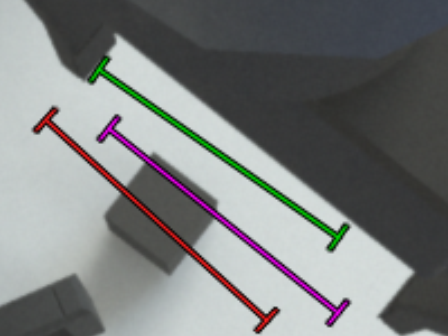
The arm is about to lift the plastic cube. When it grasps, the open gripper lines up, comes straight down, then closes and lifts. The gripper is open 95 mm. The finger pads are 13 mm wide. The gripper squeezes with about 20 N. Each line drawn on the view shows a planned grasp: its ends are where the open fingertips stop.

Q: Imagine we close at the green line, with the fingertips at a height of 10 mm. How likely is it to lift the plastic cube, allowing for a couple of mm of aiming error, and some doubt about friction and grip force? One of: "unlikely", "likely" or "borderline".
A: unlikely
